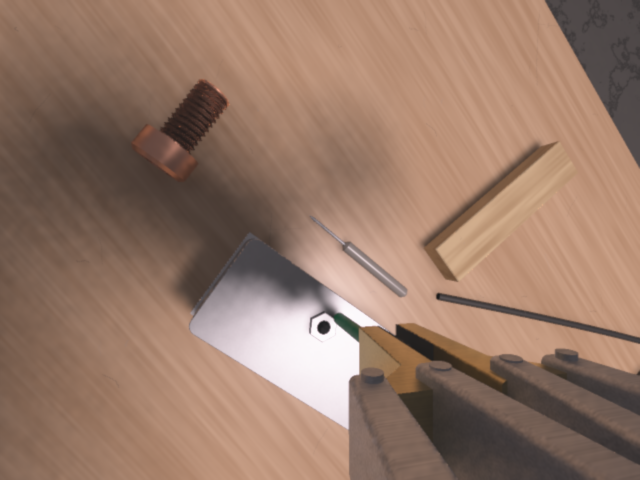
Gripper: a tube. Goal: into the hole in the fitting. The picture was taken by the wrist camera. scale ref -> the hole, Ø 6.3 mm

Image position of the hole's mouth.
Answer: (323, 327)

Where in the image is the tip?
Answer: (339, 318)

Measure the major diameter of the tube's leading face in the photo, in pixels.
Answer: 13 px

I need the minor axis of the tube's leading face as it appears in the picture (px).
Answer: 12 px

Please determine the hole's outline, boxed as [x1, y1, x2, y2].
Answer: [317, 321, 330, 334]

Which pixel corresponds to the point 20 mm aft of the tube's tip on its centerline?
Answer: (353, 329)

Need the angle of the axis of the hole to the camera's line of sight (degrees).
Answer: 20°

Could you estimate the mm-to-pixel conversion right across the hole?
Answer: 2.0

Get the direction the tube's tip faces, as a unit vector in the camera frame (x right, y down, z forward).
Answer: [-0.25, -0.02, 0.97]

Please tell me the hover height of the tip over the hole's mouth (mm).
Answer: 0.2 mm

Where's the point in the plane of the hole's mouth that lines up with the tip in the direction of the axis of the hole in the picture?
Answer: (339, 318)

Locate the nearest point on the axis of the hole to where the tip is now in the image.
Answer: (323, 327)

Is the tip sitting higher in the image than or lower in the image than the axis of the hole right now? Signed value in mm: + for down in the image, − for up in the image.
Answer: -3.9

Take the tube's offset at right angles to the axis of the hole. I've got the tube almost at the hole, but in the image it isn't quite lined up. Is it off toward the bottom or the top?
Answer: top

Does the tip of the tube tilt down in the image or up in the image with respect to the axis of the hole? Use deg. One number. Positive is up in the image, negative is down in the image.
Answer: 1

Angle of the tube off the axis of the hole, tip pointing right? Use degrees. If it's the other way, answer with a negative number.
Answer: -1
